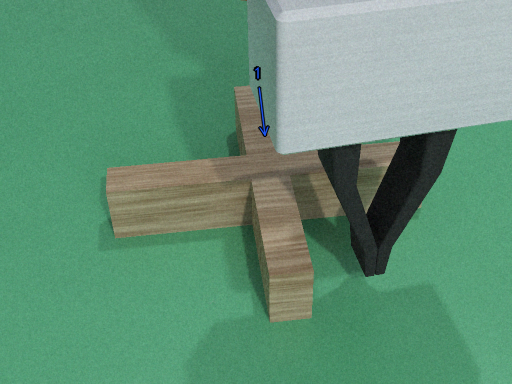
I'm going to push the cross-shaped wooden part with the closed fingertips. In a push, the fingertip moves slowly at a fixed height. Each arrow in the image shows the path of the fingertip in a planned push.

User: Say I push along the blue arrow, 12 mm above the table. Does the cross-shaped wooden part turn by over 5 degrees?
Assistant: No
